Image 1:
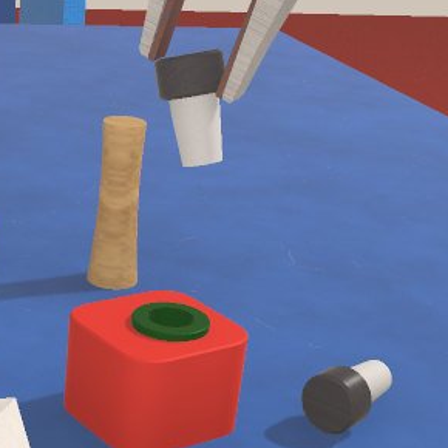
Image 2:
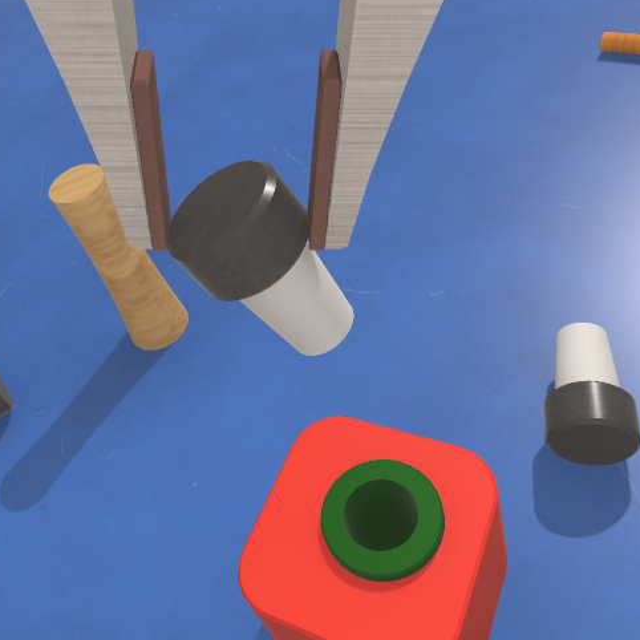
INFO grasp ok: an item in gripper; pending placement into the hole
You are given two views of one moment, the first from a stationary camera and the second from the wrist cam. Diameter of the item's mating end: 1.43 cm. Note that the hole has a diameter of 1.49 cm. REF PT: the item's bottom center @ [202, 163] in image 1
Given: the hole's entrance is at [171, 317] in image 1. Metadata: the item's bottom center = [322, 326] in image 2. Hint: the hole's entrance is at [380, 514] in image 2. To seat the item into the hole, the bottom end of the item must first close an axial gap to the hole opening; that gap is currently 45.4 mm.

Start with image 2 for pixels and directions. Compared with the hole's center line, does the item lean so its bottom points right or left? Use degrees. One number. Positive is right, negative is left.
16
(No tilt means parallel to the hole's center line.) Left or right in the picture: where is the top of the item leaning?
Left
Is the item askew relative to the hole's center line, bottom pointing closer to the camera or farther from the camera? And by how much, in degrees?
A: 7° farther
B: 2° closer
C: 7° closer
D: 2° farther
C
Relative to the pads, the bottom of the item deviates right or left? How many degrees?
34° right
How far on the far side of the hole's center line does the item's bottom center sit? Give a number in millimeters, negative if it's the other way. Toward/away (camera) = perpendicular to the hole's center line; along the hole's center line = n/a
11.7
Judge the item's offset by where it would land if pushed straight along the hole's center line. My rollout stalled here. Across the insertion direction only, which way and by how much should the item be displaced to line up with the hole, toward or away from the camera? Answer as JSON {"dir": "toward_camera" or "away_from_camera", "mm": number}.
{"dir": "toward_camera", "mm": 11.7}
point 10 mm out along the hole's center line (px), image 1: [174, 286]
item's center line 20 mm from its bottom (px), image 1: [193, 93]
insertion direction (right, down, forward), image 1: [-0.07, 0.86, 0.51]
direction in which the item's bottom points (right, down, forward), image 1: [0.17, 0.93, 0.32]
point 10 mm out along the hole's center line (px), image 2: [371, 489]
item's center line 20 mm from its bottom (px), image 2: [257, 251]
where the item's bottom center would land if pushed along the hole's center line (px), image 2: [370, 461]
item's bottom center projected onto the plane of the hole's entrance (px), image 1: [185, 304]
